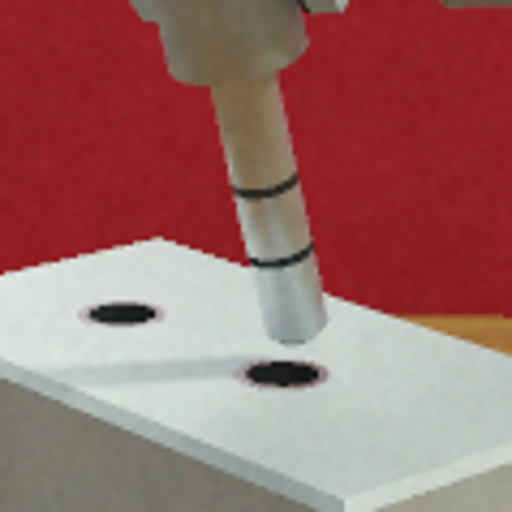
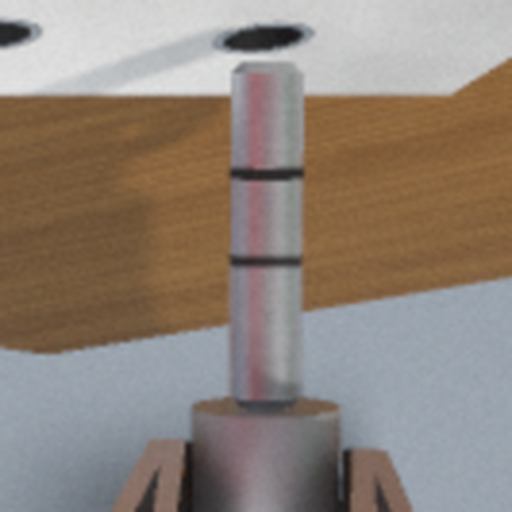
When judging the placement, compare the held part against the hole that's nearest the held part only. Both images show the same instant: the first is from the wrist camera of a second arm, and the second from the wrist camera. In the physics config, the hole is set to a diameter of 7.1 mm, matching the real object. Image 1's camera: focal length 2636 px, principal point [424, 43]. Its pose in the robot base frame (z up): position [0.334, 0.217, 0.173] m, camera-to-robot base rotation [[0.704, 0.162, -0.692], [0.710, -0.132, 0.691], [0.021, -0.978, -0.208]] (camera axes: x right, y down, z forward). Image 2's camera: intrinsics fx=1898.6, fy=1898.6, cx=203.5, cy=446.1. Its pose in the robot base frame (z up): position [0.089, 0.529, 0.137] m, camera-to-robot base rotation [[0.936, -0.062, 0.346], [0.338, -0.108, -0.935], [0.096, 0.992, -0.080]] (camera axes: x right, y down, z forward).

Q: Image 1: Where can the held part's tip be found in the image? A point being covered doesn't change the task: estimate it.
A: [298, 334]

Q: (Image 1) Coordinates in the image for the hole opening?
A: [282, 374]

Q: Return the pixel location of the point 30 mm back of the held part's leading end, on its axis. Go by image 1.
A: [237, 54]

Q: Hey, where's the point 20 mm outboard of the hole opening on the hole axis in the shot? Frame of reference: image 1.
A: [284, 173]

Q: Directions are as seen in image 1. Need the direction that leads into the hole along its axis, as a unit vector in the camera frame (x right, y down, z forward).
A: [-0.02, 0.98, 0.21]

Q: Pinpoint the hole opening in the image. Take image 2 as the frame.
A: [263, 38]

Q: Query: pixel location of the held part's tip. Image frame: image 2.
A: [266, 61]

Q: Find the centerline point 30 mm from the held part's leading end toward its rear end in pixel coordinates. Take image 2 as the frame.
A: [265, 406]

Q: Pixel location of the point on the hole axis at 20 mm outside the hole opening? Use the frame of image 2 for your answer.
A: [285, 262]

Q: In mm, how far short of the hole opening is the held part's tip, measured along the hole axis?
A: 3.1 mm

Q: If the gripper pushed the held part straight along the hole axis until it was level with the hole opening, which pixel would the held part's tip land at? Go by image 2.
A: [263, 26]

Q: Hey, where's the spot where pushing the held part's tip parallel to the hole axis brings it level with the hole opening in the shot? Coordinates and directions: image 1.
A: [298, 364]

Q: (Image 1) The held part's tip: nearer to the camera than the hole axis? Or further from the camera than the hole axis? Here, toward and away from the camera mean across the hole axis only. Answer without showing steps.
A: further

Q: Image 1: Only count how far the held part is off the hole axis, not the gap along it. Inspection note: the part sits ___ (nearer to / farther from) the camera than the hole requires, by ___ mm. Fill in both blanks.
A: Farther from, 3.0 mm

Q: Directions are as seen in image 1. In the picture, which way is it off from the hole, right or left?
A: right

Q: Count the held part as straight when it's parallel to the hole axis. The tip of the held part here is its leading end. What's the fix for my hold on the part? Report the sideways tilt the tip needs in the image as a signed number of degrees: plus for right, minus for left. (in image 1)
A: -11.4°

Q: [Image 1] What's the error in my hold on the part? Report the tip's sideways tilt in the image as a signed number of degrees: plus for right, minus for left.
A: 11.4°

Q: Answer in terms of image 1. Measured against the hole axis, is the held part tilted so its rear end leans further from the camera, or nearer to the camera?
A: nearer

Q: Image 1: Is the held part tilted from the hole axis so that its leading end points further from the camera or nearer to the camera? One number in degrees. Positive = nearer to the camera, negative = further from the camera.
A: -10.5
